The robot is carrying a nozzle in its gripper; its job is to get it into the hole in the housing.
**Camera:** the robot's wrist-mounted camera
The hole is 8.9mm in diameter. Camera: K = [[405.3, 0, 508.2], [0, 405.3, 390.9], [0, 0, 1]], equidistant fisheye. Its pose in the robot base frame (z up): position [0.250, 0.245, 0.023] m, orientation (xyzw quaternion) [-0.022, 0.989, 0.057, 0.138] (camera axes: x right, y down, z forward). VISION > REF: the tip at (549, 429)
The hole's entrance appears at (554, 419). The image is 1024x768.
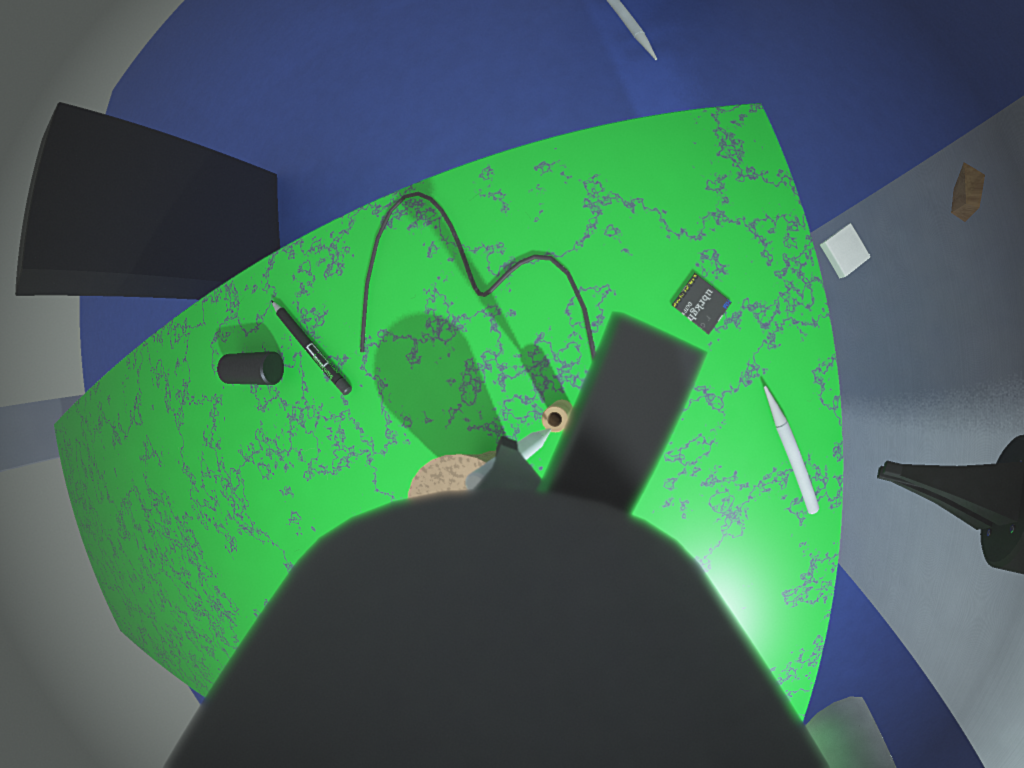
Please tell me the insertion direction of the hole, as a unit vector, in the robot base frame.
[0.00, 0.00, -1.00]
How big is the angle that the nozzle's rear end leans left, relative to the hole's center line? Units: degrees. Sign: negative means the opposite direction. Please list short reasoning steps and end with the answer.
Tip at (549, 429)
50 mm back along its center line: (520, 451)
If it were straight, that would be at (530, 451)
The difference has a component of 9.6 px left
At about 2.15 px/mm, that's 9.6 / 2.15 = 4.5 mm
Its rear end leans asin(4.5 / 50) = 5° that way, so its tip points right
=> +5
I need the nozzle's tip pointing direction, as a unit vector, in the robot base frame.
[-0.09, -0.01, -1.00]
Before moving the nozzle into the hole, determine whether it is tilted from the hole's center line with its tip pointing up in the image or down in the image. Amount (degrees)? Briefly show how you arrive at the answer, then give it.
Tip at (549, 429)
50 mm back along its center line: (520, 451)
If it were straight, that would be at (530, 451)
The difference has a component of 1.0 px down in the image
At about 2.13 px/mm, that's 1.0 / 2.13 = 0.5 mm
Its rear end leans asin(0.5 / 50) = 1° that way, so its tip points up in the image
=> 1 degree up
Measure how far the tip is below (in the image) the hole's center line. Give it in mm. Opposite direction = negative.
+5.2
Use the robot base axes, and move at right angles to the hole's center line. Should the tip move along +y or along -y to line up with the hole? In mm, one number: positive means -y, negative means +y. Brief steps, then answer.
Move right ≈ 1.8 mm, along [-1.00, -0.03, 0.00]
Move down in the image ≈ -5.2 mm, along [-0.03, 1.00, 0.00]
y: 1.8 × -0.03 + -5.2 × 1.0 = -5.3 mm
=> +5.3
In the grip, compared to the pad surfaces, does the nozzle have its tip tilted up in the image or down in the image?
Up
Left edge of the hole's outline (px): (547, 419)
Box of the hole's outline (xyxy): [547, 411, 562, 426]
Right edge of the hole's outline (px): (562, 419)
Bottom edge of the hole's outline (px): (554, 426)
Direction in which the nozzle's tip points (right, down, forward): [0.36, -0.11, 0.93]
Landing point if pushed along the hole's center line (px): (551, 427)
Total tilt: 5 degrees
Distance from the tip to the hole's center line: 5.5 mm
